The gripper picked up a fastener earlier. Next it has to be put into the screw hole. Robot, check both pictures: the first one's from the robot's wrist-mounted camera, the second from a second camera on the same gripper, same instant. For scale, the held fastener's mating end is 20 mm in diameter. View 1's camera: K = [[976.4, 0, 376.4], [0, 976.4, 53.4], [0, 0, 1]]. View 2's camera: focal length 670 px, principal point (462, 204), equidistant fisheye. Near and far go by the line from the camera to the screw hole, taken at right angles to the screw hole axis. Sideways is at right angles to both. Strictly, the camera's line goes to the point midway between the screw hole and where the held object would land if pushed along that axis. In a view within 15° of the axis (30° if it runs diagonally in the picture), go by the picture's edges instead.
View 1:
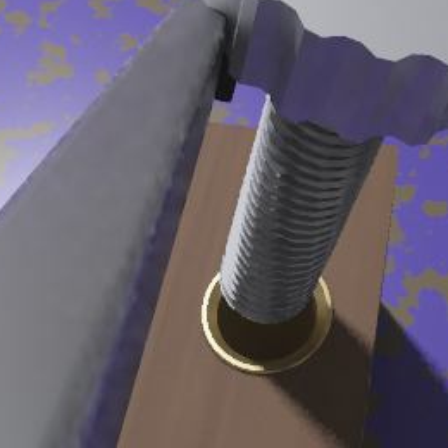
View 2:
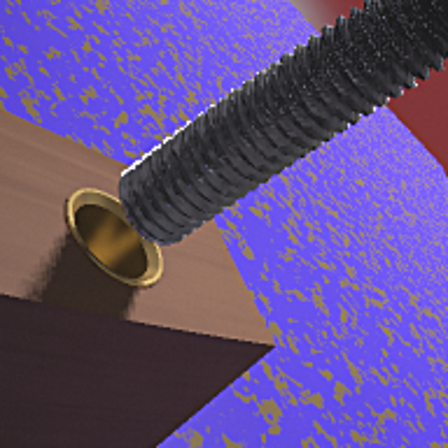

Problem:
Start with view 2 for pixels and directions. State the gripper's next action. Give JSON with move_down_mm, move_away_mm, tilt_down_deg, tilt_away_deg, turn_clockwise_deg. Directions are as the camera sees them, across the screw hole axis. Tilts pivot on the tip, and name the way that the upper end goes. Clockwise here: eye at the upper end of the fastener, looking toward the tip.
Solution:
{"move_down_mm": -1.1, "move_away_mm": -1.0, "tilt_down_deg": -8, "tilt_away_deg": 8, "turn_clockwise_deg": 0}
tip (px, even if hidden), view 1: (267, 279)
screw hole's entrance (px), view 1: (266, 308)
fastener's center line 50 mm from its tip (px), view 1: (314, 149)
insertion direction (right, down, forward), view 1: [-0.05, 0.64, 0.76]
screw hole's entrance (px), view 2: (117, 235)
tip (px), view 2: (148, 208)
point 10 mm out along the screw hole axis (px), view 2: (143, 206)
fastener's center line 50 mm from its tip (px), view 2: (328, 83)
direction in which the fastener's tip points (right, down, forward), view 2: [-0.85, 0.49, 0.20]
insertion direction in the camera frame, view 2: [-0.76, 0.64, 0.12]
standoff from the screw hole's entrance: 10.0 mm
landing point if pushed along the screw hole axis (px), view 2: (122, 236)
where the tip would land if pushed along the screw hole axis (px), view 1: (268, 301)
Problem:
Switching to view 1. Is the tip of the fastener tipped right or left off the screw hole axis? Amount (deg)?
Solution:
left, 11 degrees
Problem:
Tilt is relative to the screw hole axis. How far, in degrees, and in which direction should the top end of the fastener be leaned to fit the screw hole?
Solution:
11° to the left
